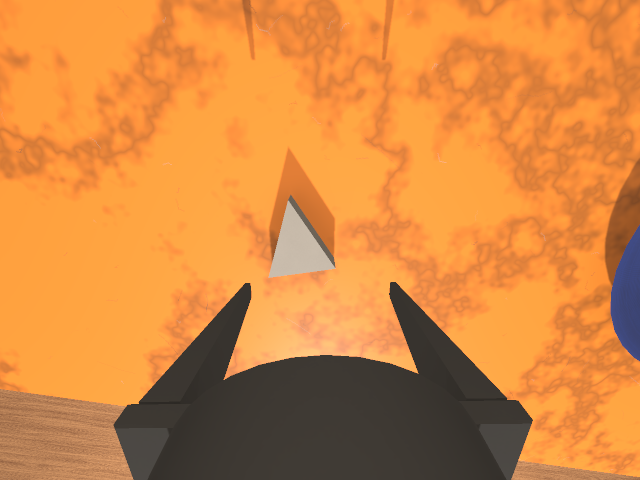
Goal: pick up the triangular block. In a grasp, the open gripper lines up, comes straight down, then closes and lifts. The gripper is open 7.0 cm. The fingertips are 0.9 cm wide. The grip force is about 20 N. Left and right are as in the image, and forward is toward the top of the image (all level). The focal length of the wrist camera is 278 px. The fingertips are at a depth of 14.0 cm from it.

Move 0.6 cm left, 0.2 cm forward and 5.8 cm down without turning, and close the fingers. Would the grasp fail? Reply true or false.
false

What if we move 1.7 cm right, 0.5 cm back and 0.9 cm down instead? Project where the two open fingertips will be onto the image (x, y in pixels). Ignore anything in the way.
[286, 289] and [415, 288]

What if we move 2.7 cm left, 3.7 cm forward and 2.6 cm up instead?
[153, 237] and [343, 236]
